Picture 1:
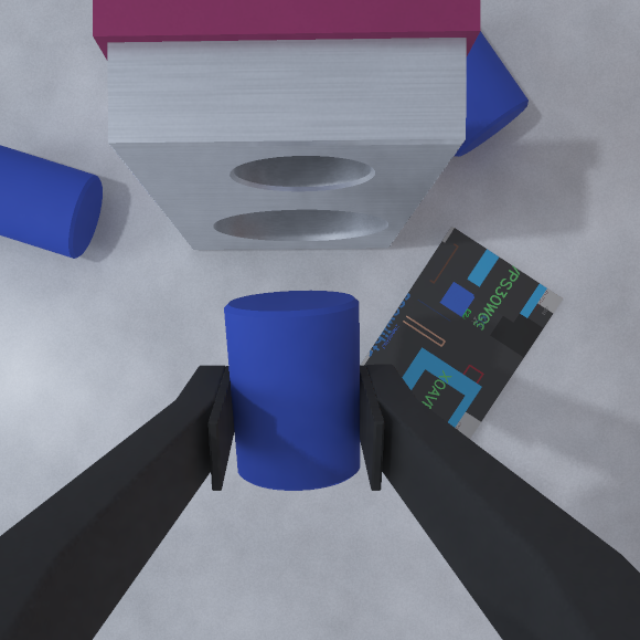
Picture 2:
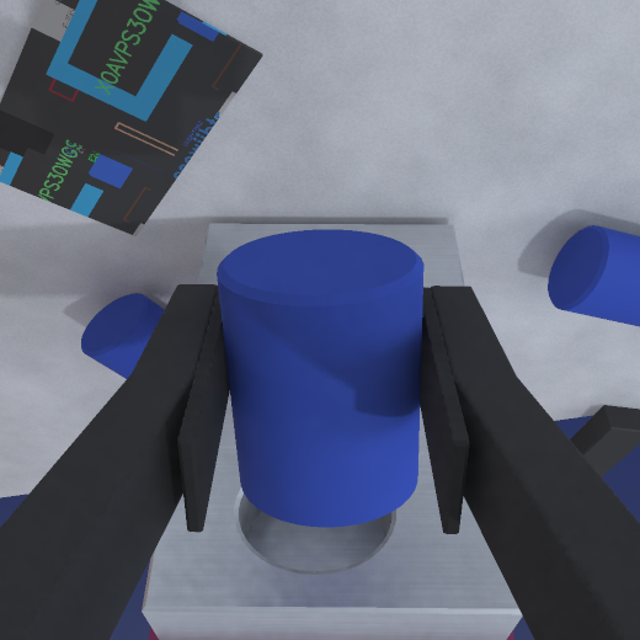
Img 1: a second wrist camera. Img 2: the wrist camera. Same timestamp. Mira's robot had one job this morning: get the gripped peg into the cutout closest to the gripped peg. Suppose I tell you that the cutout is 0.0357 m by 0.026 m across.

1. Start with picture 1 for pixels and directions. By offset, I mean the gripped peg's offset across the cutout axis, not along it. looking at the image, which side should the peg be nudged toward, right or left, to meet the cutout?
right
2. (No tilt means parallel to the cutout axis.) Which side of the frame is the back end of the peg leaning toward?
Right
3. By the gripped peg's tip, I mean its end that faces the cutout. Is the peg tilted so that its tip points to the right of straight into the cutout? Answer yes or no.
no
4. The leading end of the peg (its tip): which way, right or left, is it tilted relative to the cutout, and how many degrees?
Left, 2°
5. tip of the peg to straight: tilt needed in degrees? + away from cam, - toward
+20°
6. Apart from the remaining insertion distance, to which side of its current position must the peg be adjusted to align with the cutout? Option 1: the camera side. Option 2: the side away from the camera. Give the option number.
2
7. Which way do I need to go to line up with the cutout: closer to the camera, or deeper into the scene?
Deeper into the scene.
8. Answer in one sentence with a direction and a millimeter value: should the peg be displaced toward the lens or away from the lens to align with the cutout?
It should be displaced 7.3 mm away from the lens.
